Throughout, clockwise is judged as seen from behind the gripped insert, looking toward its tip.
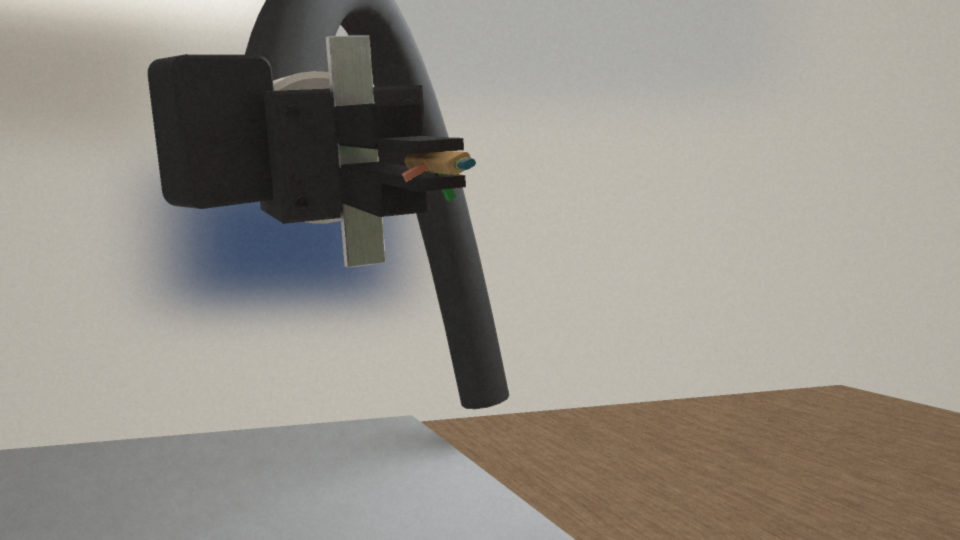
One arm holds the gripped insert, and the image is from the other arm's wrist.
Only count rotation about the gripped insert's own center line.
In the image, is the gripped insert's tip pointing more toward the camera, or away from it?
toward
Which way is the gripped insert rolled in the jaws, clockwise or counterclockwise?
clockwise
